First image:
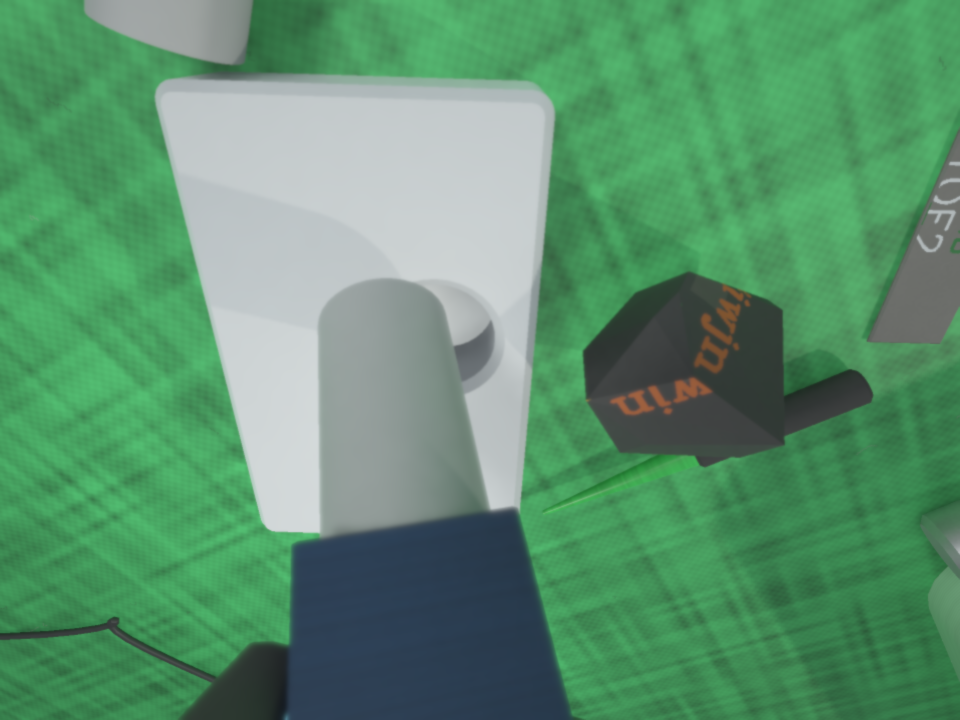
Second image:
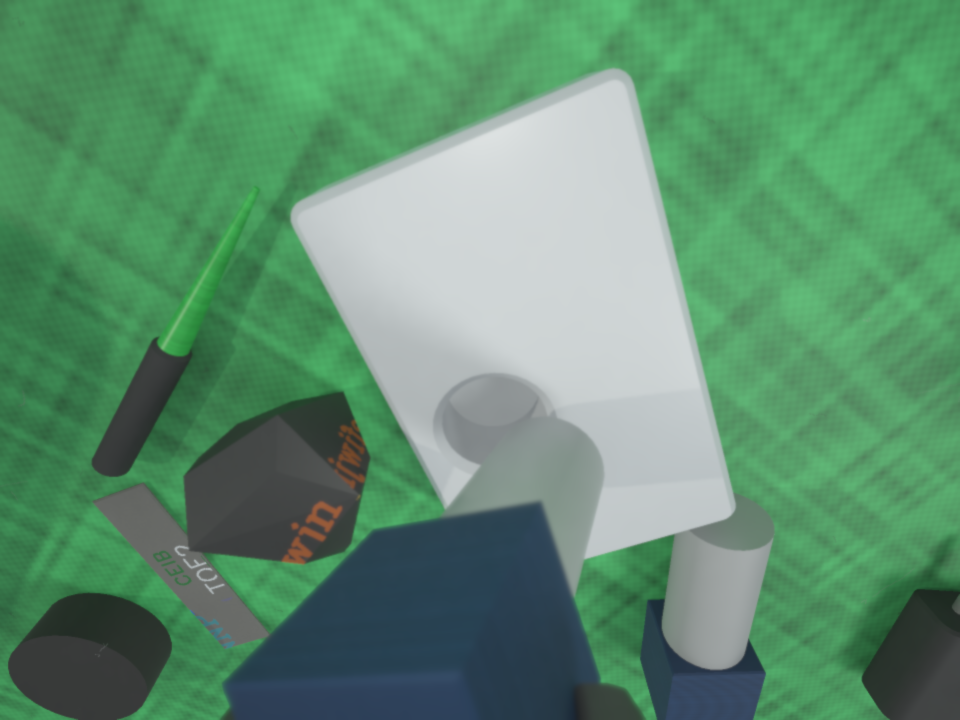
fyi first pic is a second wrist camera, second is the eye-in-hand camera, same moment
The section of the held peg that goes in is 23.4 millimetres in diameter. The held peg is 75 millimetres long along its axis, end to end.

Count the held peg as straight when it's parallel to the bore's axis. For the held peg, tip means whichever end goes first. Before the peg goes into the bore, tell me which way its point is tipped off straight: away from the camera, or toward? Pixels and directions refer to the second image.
Away
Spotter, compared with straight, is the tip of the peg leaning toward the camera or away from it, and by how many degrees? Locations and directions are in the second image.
Away from the camera, 15°
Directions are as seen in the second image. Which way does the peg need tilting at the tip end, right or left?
Left
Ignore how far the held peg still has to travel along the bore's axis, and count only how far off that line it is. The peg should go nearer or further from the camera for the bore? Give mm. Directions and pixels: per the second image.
Nearer, 6 mm.
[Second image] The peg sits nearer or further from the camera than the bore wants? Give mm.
Further, 6 mm.
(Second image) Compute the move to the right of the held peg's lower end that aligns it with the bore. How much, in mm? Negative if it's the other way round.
-11
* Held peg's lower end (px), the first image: (383, 327)
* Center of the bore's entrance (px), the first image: (436, 342)
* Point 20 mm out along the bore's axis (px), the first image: (427, 398)
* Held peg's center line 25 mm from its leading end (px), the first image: (397, 440)
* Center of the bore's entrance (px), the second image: (495, 428)
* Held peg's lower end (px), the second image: (548, 468)
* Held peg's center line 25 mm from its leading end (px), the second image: (519, 527)
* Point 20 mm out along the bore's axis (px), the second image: (497, 485)
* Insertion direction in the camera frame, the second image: [0.00, -0.44, 0.90]
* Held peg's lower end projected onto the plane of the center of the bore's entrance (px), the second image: (544, 444)
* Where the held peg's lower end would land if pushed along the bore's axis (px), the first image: (391, 305)
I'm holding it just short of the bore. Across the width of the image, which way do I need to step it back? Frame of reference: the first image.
To the right.
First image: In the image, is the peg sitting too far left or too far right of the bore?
Left
